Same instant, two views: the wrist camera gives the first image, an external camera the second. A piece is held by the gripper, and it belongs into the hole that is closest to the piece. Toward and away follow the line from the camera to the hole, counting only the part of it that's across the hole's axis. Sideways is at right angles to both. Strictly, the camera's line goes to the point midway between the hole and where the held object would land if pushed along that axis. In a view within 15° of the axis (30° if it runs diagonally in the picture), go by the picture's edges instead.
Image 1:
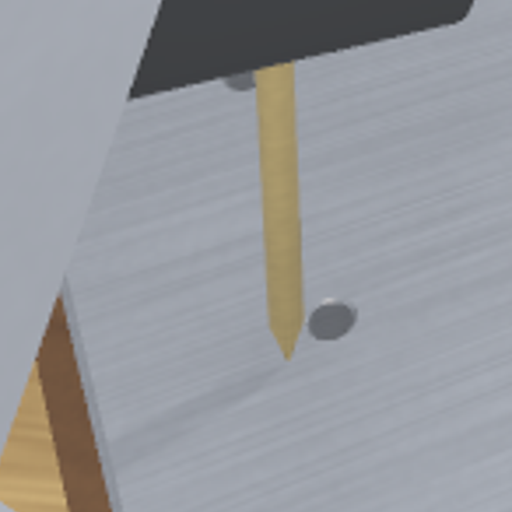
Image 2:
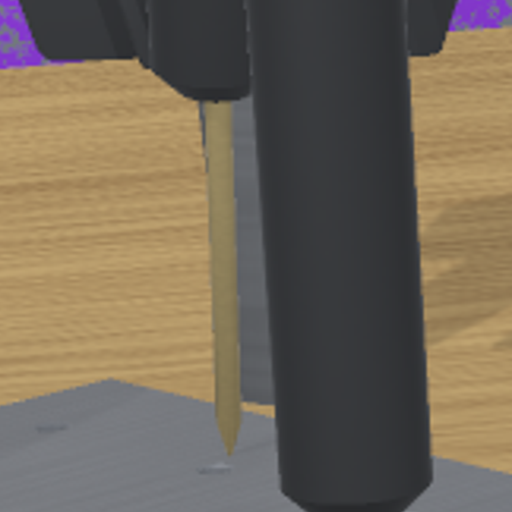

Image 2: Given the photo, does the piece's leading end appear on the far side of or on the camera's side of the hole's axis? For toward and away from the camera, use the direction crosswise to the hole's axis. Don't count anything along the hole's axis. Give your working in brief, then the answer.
Image 2: lower end at (230, 455), hole at (215, 469)
Image 1: lower end at (288, 358), hole at (330, 318)
Let g be the gap along the axis, d the offset away from image 2's camera, and s the offset to the right in image 2
s ≈ 1.3 mm
In image 2 it looks 1.0 mm out along the axis: 0.97 g + 0.26 d = 1.0
In image 1 it looks -1.8 mm out along the axis: 0.58 g - 0.71 d + 0.4 s = -1.8
Solving: g = 0.1 mm, d = 3.4 mm
Answer: Far side
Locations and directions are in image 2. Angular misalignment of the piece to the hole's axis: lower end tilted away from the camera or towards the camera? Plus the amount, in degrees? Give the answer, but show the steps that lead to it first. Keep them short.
If it were straight, the piece would be seen about 75° from end-on
It's seen about 62° from end-on
Its top leans 75 - 62 = 13° towards the camera, so its lower end points away from the camera
Answer: 13° away
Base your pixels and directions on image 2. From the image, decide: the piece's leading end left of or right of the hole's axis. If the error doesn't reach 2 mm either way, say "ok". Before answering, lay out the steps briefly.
Lower end at (230, 455), hole at (215, 469)
Gap along the axis ≈ 0.2 mm
Pushed straight in, it lands at (230, 457)
Its miss has a component of 15.5 px right
Scale that way ≈ 12.39 px/mm
Offset = 15.5 / 12.39 = 1.3 mm
Answer: ok
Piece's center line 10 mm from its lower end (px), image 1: (282, 233)
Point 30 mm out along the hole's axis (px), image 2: (187, 100)
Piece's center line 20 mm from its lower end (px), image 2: (222, 231)
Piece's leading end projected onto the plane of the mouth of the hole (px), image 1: (288, 360)
